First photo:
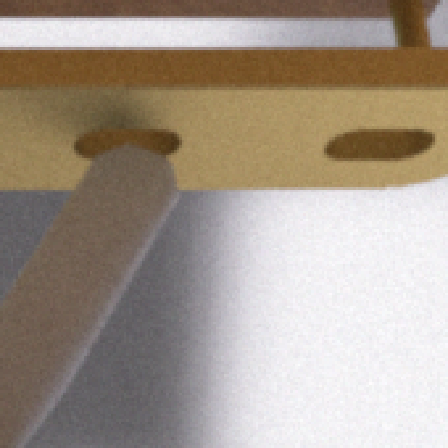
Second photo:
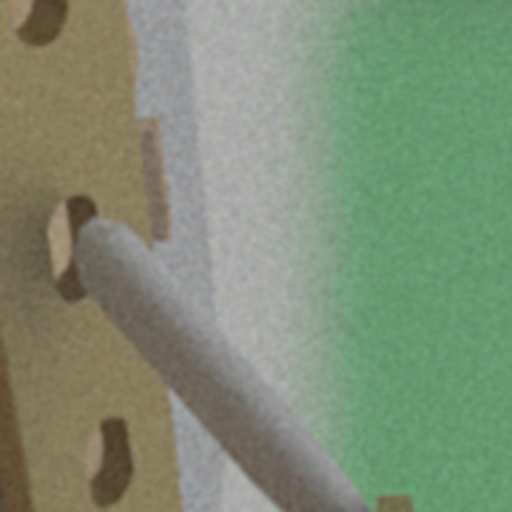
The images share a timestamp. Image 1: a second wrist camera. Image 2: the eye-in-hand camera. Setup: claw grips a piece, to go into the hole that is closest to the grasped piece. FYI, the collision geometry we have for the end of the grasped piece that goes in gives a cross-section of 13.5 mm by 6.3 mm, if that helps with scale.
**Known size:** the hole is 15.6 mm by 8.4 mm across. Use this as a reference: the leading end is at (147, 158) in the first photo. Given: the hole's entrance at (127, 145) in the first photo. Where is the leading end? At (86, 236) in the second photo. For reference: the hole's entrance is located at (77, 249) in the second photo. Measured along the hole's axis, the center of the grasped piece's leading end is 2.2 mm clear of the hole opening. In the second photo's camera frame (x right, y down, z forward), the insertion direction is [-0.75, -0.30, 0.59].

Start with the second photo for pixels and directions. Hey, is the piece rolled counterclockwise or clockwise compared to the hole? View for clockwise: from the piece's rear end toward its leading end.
Counterclockwise
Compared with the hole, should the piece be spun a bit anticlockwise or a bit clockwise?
clockwise
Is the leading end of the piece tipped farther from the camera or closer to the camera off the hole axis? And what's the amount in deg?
22° closer
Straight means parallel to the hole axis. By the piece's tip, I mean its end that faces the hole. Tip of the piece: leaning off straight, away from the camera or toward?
Toward
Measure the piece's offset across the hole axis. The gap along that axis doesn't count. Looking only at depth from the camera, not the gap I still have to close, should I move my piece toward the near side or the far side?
Toward the far side.
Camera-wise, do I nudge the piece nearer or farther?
farther
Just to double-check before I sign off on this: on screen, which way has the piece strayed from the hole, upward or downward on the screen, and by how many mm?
Upward, 2 mm
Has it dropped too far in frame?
No
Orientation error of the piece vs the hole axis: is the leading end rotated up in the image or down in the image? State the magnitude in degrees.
22° up
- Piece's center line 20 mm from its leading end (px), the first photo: (82, 264)
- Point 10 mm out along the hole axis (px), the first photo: (132, 206)
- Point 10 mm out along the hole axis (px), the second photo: (130, 274)
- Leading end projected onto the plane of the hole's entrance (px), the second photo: (74, 230)
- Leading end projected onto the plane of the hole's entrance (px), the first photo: (146, 145)
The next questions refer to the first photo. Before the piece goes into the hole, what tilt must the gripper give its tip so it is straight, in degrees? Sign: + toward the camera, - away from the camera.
+9°
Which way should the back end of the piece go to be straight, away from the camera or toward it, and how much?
Away from the camera, 9 degrees.
